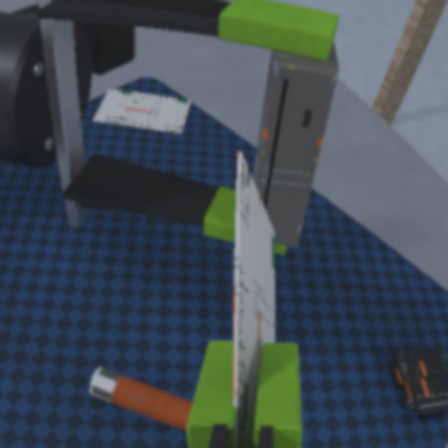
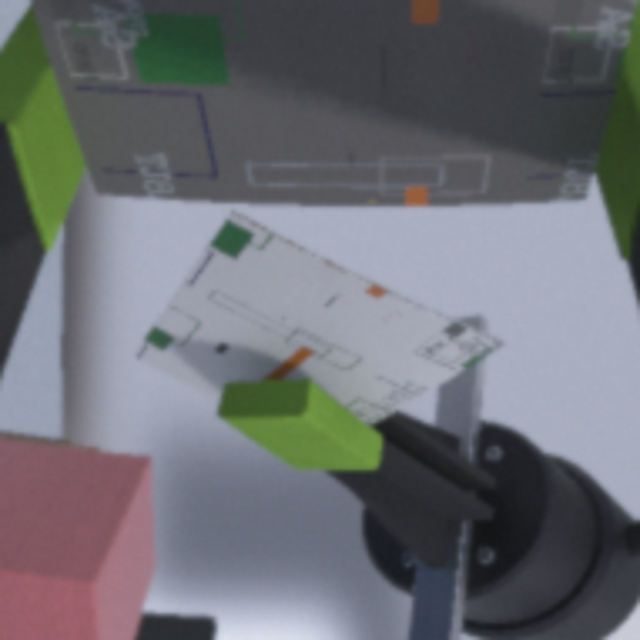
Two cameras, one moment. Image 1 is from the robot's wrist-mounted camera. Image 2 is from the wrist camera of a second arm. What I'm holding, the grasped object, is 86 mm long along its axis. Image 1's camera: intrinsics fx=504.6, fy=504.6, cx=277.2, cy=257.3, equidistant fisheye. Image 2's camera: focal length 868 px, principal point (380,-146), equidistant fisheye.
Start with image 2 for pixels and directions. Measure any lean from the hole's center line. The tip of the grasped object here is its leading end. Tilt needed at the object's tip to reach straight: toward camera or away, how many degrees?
Away, 5.8°
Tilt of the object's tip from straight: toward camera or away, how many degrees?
Toward, 5.8°
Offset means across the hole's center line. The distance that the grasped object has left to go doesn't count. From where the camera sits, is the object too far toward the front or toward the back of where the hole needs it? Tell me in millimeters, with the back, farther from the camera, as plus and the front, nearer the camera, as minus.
-3.5 mm
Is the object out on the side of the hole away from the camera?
No
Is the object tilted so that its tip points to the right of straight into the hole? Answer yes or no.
yes
